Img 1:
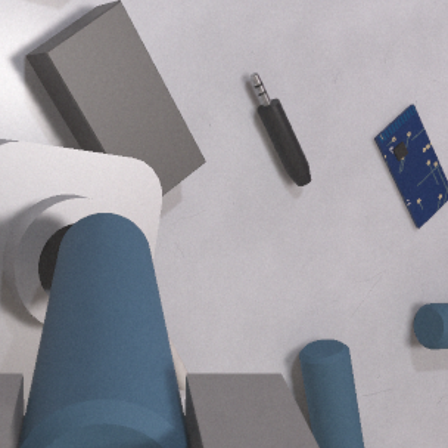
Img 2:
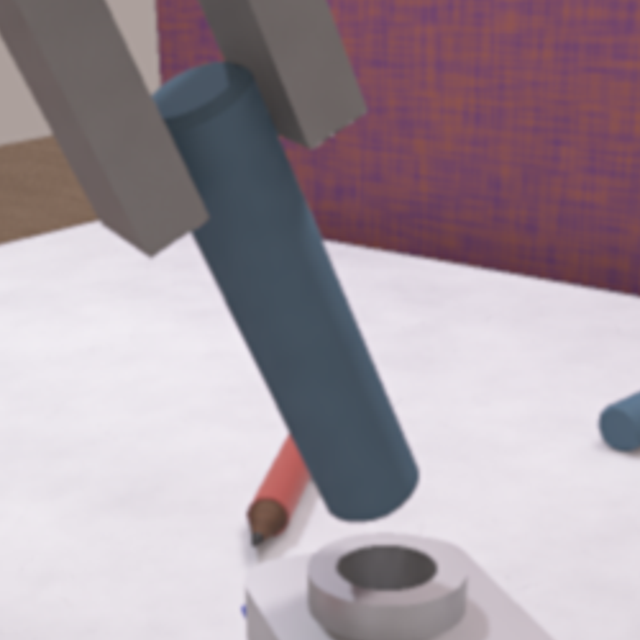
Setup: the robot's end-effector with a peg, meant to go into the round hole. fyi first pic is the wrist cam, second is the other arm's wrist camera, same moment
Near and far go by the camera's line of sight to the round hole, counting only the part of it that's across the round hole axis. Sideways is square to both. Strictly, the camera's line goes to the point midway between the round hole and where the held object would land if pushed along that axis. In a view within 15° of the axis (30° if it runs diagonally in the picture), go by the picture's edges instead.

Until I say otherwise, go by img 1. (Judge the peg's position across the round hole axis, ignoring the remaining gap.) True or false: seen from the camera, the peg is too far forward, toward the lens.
True

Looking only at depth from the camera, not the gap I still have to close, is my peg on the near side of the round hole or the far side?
It's on the near side.

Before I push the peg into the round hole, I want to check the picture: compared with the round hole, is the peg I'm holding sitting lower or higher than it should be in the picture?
higher

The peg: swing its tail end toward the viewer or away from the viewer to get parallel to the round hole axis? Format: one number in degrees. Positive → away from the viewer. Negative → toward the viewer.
21
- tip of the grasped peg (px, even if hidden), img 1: (104, 255)
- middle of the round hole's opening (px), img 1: (78, 265)
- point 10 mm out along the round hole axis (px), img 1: (95, 273)
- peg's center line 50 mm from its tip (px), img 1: (104, 336)
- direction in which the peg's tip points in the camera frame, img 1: [0.00, -0.29, 0.96]
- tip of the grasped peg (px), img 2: (374, 493)
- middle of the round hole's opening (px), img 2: (386, 567)
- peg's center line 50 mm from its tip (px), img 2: (289, 307)
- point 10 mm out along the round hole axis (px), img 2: (386, 524)
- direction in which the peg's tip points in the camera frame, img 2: [0.40, 0.71, 0.58]
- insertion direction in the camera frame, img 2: [0.05, 0.92, 0.40]
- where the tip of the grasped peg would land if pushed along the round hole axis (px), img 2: (374, 557)
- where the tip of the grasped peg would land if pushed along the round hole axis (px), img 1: (78, 245)
